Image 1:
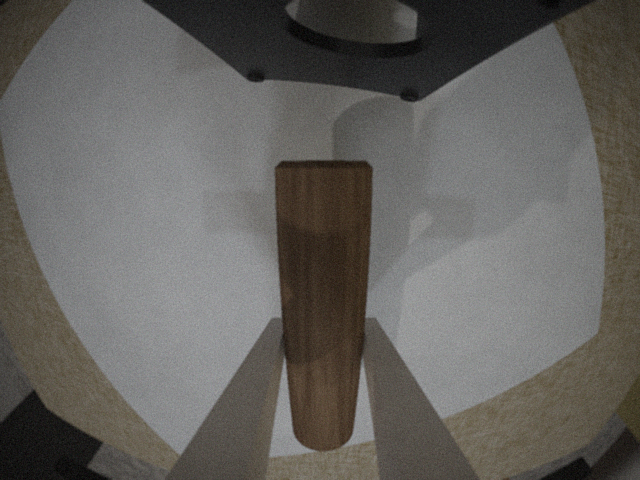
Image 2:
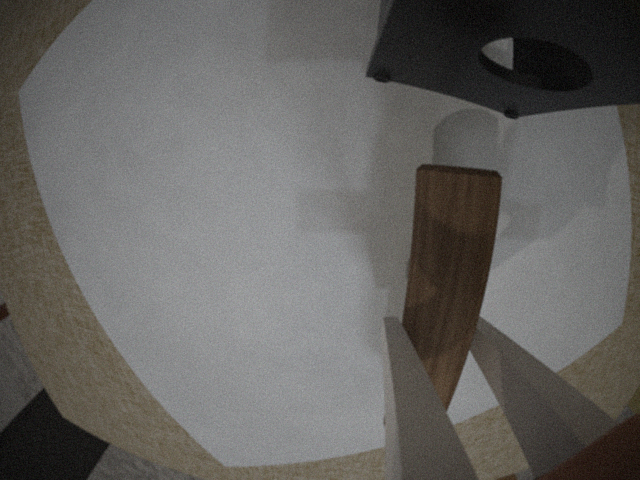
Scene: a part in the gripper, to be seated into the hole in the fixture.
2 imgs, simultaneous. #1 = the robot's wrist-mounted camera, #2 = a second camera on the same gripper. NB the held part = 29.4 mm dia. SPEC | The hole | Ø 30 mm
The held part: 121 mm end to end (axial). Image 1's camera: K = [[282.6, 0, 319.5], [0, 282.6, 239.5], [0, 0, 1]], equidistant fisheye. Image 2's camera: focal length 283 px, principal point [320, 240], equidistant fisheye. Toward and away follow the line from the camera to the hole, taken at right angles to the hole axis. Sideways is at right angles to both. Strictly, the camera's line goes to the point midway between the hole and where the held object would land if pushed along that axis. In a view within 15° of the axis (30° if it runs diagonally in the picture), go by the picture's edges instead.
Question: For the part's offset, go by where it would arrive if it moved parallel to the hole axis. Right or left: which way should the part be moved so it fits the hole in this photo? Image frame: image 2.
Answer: right

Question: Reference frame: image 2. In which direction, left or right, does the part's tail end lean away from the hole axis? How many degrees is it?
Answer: right, 7°

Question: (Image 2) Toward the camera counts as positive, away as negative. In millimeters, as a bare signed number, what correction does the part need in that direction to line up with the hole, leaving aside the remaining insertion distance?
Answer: 24.8

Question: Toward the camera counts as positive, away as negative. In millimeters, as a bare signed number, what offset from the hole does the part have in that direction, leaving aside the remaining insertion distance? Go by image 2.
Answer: -24.8
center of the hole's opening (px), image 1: [356, 30]
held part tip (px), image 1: [323, 160]
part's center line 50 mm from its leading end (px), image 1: [323, 309]
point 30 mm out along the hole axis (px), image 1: [336, 174]
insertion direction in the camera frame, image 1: [0.13, -0.95, -0.29]
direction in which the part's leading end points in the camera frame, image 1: [0.00, -0.96, -0.28]
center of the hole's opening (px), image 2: [535, 68]
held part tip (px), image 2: [459, 166]
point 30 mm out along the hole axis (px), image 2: [524, 186]
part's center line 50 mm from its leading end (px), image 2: [443, 304]
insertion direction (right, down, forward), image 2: [0.13, -0.95, -0.29]
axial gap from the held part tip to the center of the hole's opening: 27.9 mm
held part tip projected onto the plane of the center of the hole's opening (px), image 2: [469, 86]
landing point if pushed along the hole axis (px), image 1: [336, 71]

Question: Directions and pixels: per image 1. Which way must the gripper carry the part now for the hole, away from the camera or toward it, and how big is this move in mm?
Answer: Toward the camera, 31.2 mm.
